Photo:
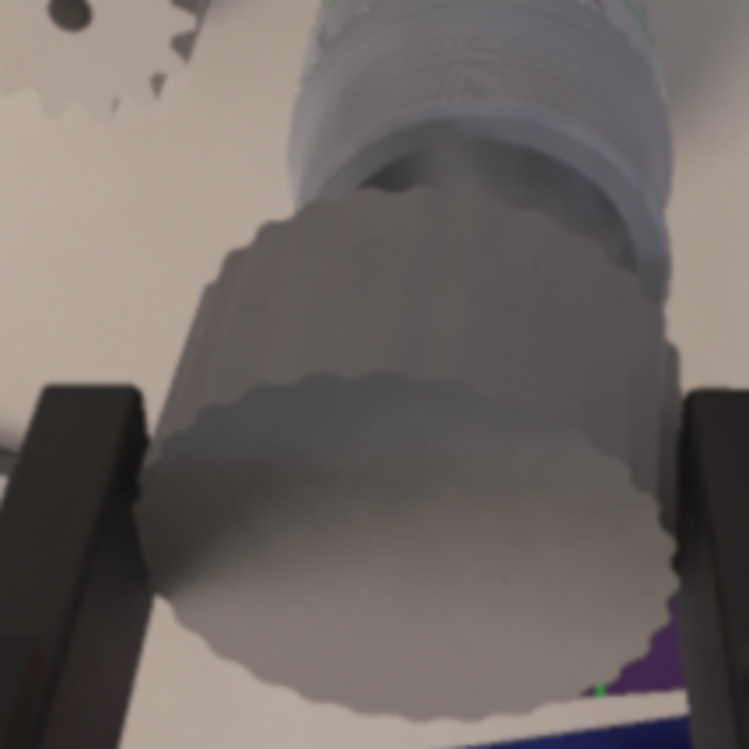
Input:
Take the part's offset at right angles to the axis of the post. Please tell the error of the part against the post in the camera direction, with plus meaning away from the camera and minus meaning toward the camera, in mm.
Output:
-0.7 mm
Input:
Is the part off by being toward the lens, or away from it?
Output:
Toward the lens, 0.7 mm.
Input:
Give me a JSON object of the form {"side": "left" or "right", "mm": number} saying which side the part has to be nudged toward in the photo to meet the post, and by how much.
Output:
{"side": "right", "mm": 4.1}
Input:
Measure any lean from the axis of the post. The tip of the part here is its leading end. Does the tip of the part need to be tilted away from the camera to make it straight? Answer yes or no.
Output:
yes
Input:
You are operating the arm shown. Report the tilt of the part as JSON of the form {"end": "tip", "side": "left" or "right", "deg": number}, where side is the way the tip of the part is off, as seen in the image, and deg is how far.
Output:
{"end": "tip", "side": "right", "deg": 5}
